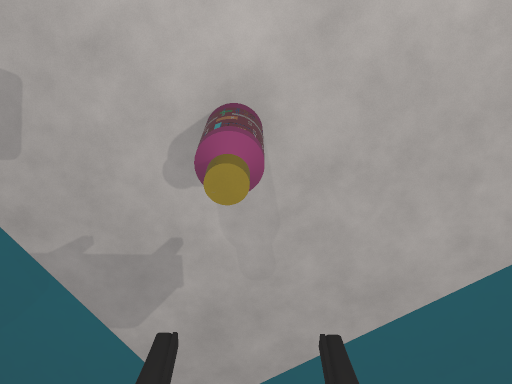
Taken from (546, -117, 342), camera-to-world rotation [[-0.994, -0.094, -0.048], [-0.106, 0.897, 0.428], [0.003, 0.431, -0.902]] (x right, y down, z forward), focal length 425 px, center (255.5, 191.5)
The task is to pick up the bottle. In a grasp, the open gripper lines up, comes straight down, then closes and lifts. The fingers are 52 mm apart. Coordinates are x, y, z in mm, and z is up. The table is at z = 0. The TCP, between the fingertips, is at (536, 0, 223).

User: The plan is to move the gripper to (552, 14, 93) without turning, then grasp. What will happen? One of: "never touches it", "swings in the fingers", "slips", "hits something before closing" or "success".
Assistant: never touches it

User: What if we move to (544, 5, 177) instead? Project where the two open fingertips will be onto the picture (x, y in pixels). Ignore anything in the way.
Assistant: (176, 273) and (286, 274)

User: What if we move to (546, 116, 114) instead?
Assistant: (183, 345) and (256, 346)
